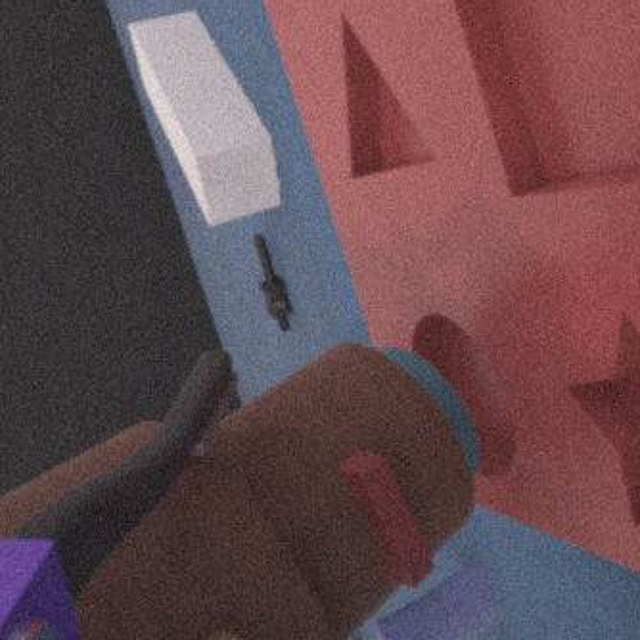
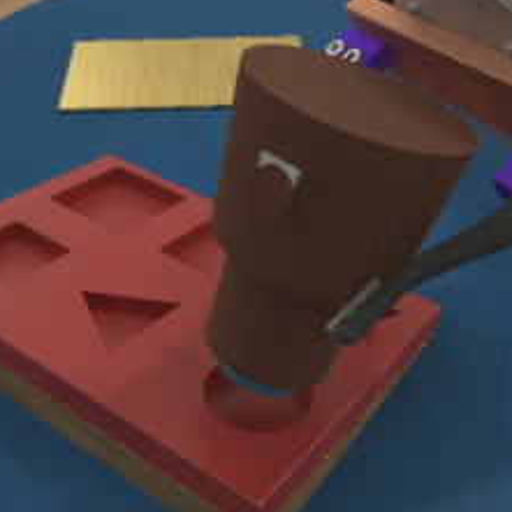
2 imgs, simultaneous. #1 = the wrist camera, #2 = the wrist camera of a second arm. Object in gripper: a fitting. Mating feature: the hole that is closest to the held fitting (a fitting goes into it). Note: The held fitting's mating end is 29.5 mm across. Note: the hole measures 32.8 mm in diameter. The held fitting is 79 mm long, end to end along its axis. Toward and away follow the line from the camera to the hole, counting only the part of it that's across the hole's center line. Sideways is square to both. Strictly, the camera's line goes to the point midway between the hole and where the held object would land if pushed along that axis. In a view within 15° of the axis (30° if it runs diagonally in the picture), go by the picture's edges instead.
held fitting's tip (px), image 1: (421, 415)
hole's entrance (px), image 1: (460, 396)
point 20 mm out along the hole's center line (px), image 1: (367, 444)
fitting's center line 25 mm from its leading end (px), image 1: (310, 504)
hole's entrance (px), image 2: (258, 391)
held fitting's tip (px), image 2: (262, 362)
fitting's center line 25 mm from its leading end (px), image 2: (288, 292)
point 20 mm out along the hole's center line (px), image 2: (264, 340)
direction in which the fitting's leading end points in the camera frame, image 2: [-0.29, 0.75, 0.60]
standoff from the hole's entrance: 9.5 mm
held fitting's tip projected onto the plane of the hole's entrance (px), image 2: (259, 386)
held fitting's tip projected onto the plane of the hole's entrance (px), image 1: (464, 392)

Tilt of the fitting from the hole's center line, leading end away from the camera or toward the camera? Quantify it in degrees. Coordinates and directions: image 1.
6.5° away

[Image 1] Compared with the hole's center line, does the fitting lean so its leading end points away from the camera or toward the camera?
away

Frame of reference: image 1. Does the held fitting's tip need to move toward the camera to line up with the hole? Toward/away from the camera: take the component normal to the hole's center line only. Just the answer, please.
no
